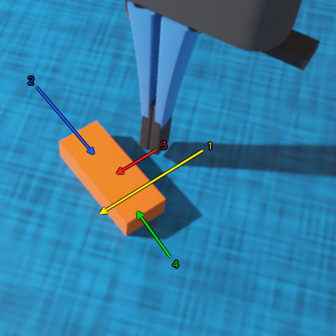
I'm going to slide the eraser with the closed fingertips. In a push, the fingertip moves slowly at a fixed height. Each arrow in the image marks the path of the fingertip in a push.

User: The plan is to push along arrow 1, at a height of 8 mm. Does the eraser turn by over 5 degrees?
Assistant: Yes
